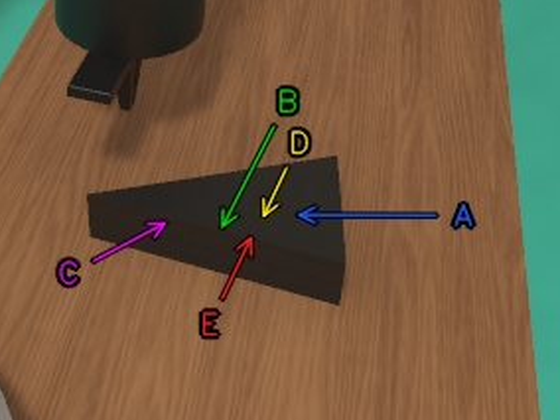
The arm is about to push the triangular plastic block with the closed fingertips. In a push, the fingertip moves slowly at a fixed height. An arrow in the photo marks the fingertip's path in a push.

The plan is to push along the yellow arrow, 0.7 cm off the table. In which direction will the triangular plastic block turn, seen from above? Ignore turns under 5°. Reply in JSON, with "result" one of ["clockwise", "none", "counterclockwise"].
{"result": "clockwise"}
